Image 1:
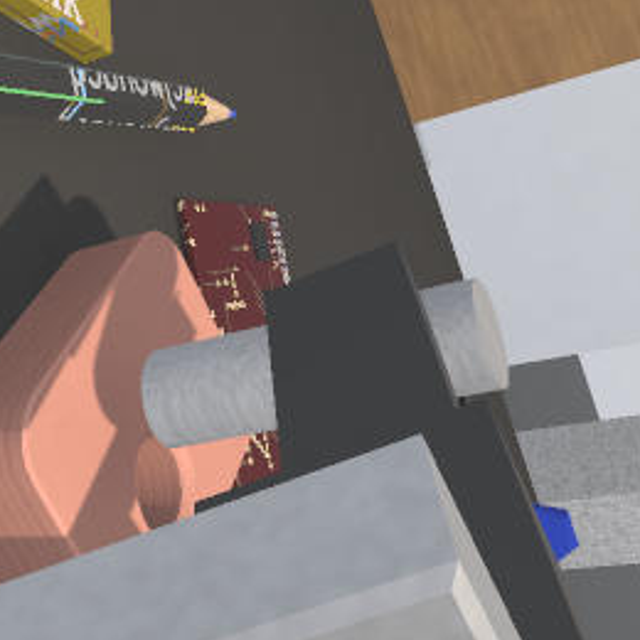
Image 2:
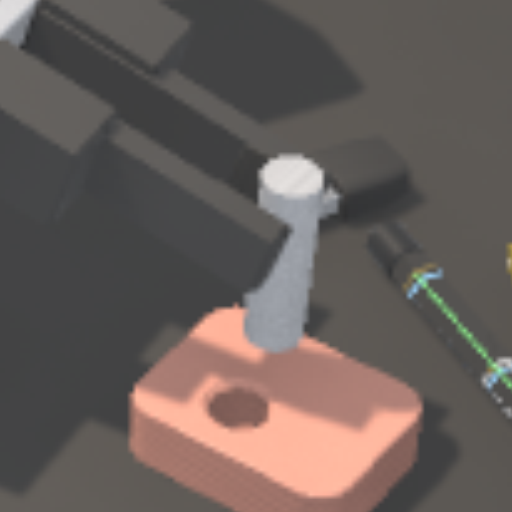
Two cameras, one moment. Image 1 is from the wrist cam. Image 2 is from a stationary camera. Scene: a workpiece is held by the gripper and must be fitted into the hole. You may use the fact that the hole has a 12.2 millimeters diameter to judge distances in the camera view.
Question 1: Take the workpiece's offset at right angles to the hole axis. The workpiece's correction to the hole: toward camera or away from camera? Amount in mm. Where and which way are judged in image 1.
Away from camera, 10.2 mm.

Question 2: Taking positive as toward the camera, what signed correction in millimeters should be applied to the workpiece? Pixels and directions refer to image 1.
-10.2 mm

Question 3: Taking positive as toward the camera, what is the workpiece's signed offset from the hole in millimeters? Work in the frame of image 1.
+10.2 mm

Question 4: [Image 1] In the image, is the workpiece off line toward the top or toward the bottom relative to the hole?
Toward the top

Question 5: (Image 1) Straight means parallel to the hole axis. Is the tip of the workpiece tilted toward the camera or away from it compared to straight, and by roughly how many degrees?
Toward the camera, 2°

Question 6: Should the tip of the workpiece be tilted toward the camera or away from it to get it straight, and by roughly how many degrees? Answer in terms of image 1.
Away from the camera, 2°
